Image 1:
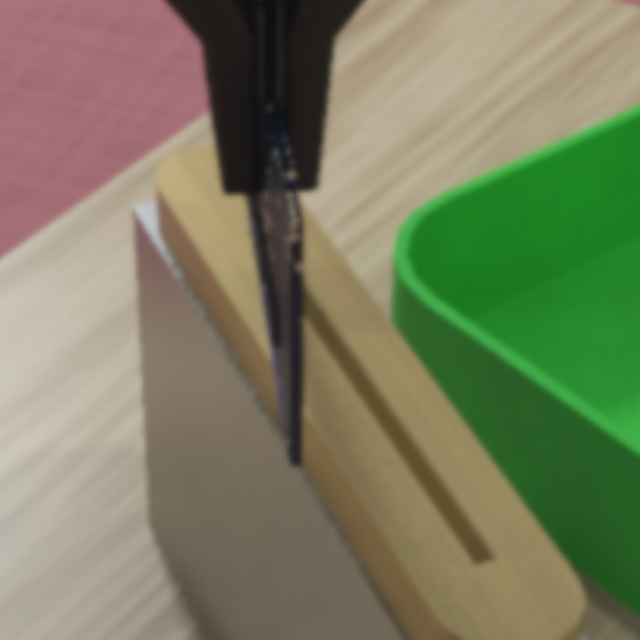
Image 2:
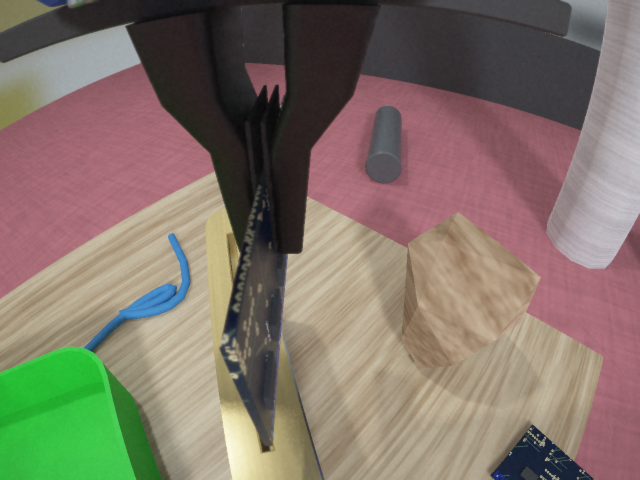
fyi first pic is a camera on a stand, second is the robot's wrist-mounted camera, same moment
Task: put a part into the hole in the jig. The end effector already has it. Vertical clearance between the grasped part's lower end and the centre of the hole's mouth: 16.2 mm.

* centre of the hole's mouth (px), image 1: (360, 379)
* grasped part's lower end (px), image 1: (264, 280)
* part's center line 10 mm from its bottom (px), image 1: (263, 219)
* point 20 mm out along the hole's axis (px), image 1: (363, 261)
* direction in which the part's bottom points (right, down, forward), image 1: [-0.01, 0.81, 0.58]
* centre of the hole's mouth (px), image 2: (242, 318)
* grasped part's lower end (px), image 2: (281, 288)
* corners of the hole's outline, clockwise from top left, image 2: (226, 234), (233, 233), (272, 446), (261, 448)
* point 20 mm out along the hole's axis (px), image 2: (229, 270)
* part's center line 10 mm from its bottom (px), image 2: (278, 259)
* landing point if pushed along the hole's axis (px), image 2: (286, 325)
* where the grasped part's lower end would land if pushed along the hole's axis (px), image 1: (265, 375)
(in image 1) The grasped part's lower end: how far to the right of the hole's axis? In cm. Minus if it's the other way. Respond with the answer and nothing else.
-1.34
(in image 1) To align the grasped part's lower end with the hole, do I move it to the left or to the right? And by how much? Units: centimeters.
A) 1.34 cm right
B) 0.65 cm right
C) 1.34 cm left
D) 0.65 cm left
A
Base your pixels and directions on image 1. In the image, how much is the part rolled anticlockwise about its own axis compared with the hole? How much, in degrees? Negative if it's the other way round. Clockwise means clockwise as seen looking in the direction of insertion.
-15
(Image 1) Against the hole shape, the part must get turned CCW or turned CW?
CCW
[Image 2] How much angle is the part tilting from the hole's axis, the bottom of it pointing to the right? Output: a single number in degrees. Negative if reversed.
0
